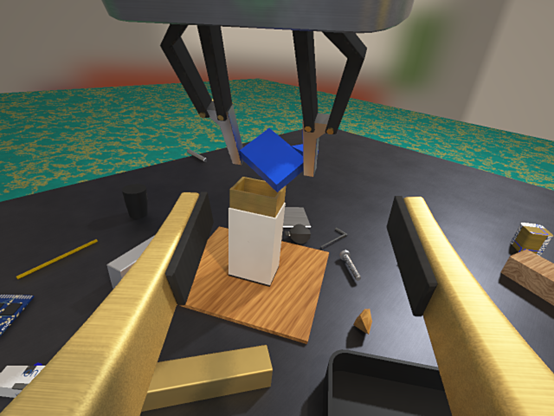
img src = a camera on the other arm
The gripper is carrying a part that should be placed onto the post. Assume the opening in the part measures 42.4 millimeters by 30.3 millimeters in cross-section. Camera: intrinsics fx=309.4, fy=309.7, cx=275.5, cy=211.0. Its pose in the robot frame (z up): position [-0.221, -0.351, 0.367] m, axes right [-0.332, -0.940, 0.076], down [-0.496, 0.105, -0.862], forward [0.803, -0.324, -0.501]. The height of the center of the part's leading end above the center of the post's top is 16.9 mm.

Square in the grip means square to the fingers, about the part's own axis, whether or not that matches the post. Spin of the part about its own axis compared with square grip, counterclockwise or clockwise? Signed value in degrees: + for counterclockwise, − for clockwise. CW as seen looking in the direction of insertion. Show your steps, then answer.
Across its leading end, its midline runs from [259, 175] to [287, 152]
Square in the fingers, that would run from [268, 180] to [278, 148]
So it's rolled about 32° clockwise
=> -32
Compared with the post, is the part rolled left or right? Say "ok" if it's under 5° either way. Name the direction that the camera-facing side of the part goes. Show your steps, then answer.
Across its leading end, its midline runs from [259, 175] to [287, 152]
Matched to the post, that would run from [267, 180] to [279, 148]
So it's rolled about 30° left
=> left
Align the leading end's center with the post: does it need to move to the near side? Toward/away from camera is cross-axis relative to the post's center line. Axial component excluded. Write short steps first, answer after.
Leading end at [273, 163], post at [258, 187]
Gap along the axis ≈ 16.9 mm
Pushed straight on, it lands at [272, 181]
Its miss has a component of 6.2 px to the far side
Scale that way ≈ 0.49 px/mm
Offset = 6.2 / 0.49 = 12.7 mm
=> yes
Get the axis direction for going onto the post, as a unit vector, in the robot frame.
[0.00, 0.00, -1.00]
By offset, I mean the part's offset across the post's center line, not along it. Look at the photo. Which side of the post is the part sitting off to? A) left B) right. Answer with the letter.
B
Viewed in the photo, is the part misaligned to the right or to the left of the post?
Right
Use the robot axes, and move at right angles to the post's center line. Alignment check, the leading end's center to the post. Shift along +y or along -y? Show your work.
Move right ≈ -11.4 mm, along [-0.33, -0.94, 0.00]
Move to the far side ≈ -12.5 mm, along [0.94, -0.33, 0.00]
y: -11.4 × -0.94 + -12.5 × -0.33 = 14.8 mm
=> +y
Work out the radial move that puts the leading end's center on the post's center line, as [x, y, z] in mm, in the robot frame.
[-8.0, 14.9, 0.0]
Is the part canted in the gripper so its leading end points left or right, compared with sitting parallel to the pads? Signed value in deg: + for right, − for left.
-6
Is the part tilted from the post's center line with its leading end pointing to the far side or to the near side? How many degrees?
36° to the far side
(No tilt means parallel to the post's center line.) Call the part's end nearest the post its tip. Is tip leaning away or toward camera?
away
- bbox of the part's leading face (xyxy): [242, 137, 306, 192]
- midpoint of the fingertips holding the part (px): [273, 165]
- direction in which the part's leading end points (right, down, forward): [0.04, 0.41, 0.91]
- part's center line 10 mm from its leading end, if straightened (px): [274, 152]
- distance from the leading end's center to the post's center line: 16.9 mm
